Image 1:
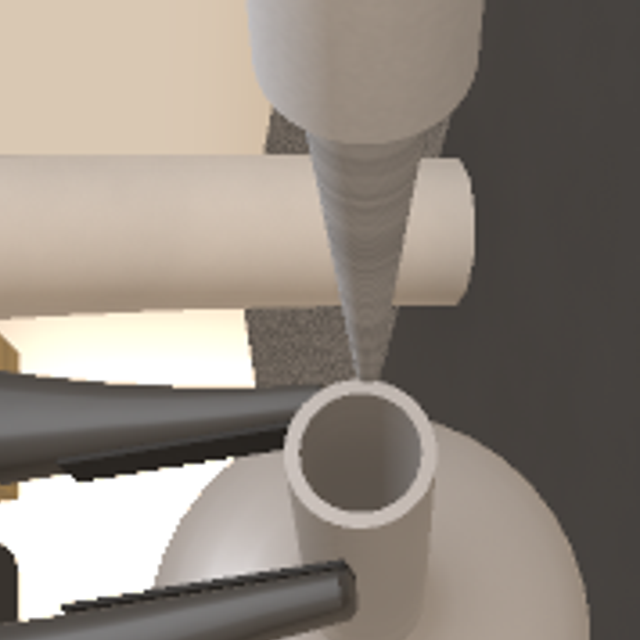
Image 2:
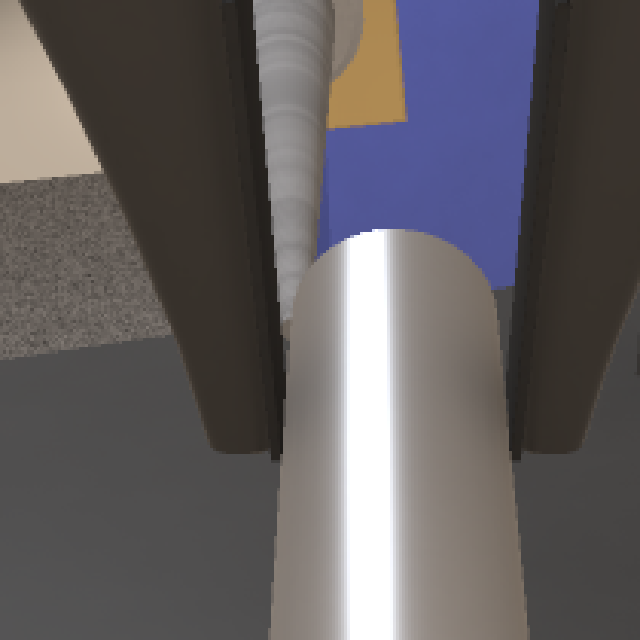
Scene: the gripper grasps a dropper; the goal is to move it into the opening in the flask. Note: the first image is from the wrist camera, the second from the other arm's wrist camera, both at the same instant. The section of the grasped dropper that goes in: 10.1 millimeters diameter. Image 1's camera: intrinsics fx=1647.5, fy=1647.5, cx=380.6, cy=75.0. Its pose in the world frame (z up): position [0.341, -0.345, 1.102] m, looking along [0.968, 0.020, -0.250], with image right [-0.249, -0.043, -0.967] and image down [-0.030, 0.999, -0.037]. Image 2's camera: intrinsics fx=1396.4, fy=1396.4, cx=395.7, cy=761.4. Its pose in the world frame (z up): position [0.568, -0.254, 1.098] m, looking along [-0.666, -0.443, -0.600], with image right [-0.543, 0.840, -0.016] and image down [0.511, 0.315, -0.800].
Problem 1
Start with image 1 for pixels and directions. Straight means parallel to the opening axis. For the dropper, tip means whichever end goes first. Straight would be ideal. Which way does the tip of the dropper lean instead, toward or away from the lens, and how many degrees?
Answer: Toward the lens, 3°

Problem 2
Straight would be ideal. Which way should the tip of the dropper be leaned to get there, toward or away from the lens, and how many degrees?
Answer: Away from the lens, 3°

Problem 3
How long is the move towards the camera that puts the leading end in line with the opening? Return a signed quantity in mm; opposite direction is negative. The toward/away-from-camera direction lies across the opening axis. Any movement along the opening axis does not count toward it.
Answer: 7.0

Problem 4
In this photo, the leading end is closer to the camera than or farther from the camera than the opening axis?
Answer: farther

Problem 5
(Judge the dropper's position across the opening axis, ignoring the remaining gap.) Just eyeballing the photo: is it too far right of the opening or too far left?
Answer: It's too far right.

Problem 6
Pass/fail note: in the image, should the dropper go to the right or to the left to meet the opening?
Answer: To the left

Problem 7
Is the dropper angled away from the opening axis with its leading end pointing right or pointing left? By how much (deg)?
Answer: left, 1°
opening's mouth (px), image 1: (360, 452)
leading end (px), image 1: (367, 373)
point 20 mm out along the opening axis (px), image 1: (357, 374)
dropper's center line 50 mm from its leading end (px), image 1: (365, 71)
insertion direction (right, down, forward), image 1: [0.00, 0.52, 0.86]
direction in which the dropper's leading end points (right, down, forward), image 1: [0.00, 0.57, 0.82]
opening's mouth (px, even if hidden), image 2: (393, 324)
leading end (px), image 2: (295, 329)
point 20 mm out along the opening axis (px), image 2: (391, 177)
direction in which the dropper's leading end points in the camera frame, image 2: [0.07, 0.76, -0.65]
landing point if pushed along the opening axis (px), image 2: (294, 342)
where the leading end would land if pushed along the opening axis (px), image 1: (367, 379)
